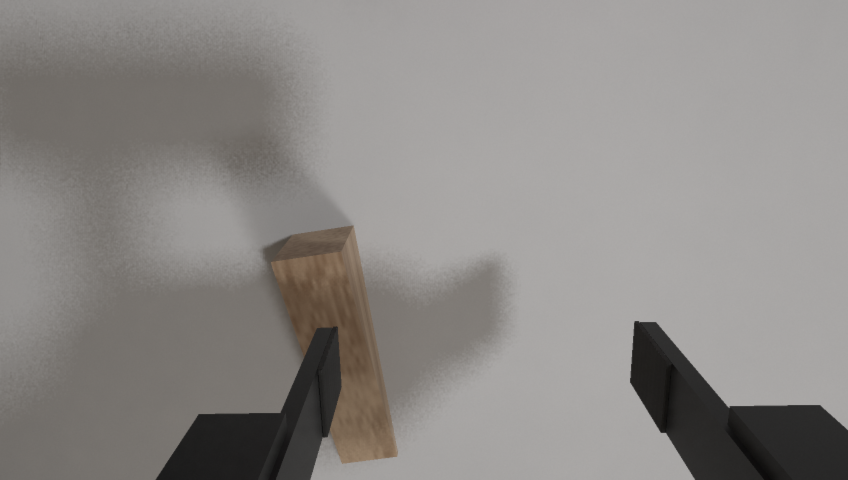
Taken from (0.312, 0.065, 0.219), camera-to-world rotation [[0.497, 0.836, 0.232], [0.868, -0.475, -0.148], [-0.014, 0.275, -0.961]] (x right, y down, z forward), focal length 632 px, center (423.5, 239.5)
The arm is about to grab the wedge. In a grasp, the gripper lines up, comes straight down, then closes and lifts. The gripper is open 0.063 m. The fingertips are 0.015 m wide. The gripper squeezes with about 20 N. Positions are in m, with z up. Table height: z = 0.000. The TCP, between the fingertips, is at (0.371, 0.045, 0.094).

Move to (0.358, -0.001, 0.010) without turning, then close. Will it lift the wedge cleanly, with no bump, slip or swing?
Yes

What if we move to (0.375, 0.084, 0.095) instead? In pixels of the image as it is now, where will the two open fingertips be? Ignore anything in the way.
(509, 290) and (815, 285)

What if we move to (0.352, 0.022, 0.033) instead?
(274, 252) and (478, 248)

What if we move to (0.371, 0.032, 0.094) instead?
(288, 383) and (576, 379)

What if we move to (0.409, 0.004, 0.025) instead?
(326, 406) and (508, 403)

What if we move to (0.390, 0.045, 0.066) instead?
(393, 366) and (630, 362)

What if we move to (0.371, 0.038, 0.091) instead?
(316, 364) and (598, 360)

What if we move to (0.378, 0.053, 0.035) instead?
(399, 275) and (604, 271)
